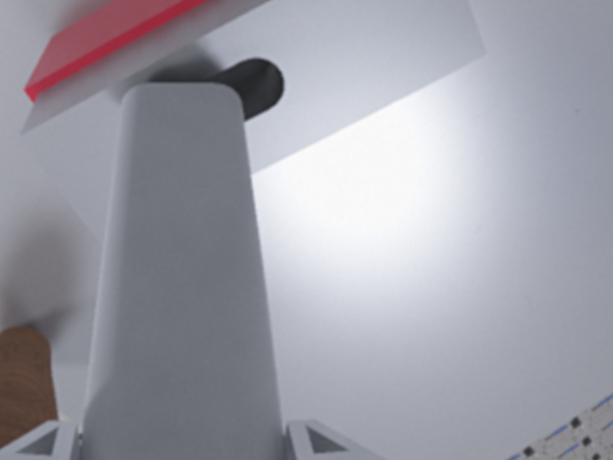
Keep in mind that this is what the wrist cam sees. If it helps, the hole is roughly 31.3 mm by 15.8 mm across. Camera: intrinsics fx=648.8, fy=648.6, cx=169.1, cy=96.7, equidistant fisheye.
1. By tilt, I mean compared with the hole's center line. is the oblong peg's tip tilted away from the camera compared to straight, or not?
no
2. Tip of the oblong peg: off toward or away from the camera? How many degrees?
Toward, 9°
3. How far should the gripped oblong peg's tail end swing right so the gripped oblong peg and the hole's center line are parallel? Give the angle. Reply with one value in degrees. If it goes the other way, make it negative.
1
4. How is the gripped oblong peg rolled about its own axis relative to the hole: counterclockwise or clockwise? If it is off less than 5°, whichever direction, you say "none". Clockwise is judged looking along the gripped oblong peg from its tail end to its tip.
clockwise
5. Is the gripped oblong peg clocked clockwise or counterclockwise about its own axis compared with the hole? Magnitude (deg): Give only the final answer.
30° clockwise
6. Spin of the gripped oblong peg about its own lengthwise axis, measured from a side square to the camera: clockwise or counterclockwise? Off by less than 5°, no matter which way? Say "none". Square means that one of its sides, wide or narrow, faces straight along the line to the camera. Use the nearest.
none
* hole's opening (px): (227,100)
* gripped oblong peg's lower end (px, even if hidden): (181,105)
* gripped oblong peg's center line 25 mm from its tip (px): (182,168)
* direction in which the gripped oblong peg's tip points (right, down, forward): [0.01, -0.54, 0.84]
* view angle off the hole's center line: 25°
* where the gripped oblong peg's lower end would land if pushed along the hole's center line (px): (181,100)
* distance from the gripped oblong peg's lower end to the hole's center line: 11.9 mm
